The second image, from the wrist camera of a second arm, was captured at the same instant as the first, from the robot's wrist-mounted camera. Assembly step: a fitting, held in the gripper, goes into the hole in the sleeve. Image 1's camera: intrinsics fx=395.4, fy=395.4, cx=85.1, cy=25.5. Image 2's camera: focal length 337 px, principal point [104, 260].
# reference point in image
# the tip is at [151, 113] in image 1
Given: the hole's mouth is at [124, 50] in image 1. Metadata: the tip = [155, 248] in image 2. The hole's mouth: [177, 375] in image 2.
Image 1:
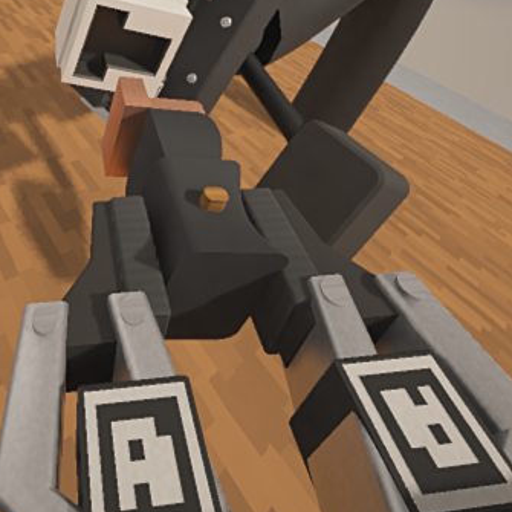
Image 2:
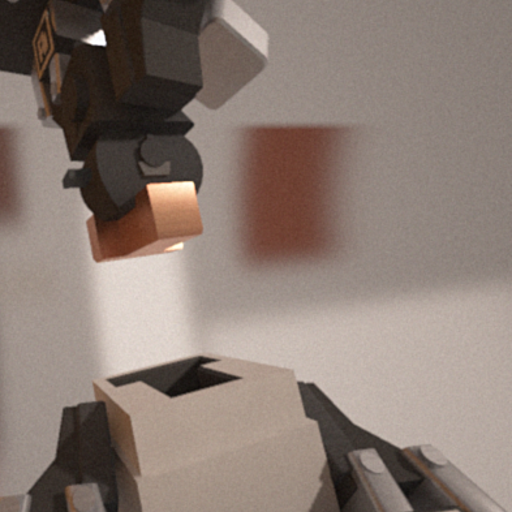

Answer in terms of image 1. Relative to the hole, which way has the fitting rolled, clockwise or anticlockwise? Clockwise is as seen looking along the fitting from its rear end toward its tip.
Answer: Anticlockwise
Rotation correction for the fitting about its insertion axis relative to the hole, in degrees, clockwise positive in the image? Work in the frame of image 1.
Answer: +6.8
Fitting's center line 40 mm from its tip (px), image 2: [127, 121]
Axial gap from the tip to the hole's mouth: 36.4 mm
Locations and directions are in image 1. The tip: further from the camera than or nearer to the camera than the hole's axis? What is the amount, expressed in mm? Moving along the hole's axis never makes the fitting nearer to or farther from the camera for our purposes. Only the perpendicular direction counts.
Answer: Further, 1.3 mm
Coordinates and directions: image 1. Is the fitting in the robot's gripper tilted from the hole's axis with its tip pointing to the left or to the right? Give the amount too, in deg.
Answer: Right, 0.5°
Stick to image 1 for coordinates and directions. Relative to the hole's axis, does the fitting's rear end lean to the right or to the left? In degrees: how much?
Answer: Left, 0.5°
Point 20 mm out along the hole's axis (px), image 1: [134, 81]
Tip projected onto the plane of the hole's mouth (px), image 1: [131, 51]
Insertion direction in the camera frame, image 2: [0.18, 0.98, -0.12]
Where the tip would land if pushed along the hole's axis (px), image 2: [182, 377]
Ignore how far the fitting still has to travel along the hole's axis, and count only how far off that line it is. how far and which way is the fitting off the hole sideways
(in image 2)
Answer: 1.3 mm right
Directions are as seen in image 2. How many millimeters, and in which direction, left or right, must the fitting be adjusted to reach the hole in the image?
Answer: 1.3 mm, left
